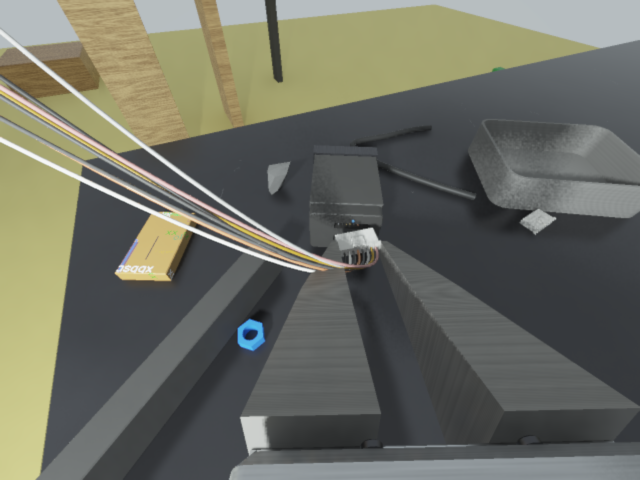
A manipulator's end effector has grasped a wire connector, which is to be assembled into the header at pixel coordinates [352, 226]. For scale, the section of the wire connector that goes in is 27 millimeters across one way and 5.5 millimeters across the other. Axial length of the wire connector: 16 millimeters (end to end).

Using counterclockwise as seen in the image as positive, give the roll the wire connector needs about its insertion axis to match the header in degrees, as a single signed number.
-7

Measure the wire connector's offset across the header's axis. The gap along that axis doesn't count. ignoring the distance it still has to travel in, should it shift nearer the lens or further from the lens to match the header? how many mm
further from the lens, 6.0 mm

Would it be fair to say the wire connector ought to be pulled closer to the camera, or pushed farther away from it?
pushed

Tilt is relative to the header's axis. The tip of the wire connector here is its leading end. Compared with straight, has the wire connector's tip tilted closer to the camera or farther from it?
Farther from the camera.

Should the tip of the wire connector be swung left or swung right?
It should be swung right.

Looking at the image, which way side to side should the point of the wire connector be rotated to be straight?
Right

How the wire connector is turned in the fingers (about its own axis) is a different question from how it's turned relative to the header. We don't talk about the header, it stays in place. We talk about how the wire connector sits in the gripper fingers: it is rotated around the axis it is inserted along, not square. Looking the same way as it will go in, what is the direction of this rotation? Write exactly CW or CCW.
CCW

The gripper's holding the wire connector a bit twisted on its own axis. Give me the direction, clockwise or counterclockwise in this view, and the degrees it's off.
Counterclockwise, 7°

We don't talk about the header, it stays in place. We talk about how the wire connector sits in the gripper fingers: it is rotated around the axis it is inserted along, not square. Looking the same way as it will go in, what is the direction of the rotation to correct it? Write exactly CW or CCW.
CW
